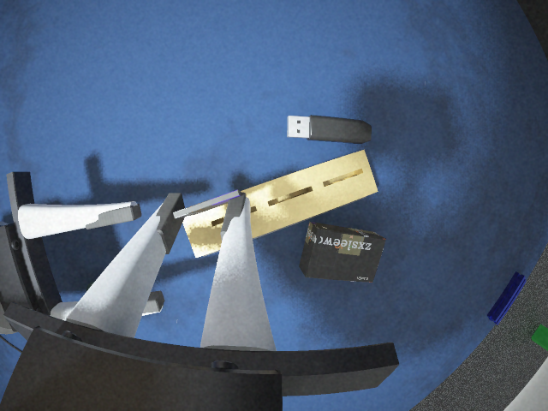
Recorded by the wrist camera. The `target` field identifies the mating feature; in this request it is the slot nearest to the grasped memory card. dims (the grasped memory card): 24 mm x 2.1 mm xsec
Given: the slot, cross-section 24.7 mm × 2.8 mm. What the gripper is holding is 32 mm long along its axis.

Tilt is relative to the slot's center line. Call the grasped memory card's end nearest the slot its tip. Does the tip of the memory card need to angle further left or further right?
Further left

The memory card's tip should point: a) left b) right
a

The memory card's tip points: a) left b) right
b

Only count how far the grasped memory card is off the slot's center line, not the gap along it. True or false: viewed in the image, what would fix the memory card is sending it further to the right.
True

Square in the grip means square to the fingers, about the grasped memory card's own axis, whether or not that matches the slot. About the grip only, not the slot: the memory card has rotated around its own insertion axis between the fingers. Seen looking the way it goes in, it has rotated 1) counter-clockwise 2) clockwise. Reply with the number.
1

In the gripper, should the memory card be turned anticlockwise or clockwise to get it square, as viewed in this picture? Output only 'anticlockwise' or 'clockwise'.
clockwise

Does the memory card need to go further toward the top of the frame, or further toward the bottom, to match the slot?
Further toward the bottom

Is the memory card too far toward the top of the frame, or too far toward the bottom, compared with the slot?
Too far toward the top

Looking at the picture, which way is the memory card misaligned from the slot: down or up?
Up
